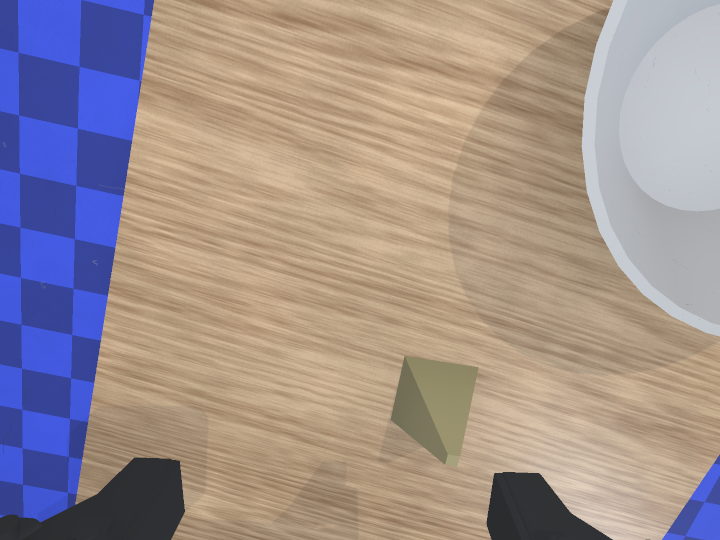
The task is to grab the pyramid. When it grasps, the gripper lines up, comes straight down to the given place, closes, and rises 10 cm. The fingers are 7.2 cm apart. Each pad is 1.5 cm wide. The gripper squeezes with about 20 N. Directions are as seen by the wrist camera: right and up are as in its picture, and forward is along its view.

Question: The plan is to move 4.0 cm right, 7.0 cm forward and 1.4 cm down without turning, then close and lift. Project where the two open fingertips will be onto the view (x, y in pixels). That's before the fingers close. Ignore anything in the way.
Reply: (355, 428) and (532, 435)

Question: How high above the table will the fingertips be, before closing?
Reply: 2.7 cm

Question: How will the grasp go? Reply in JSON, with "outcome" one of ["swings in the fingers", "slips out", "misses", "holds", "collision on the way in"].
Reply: {"outcome": "holds"}
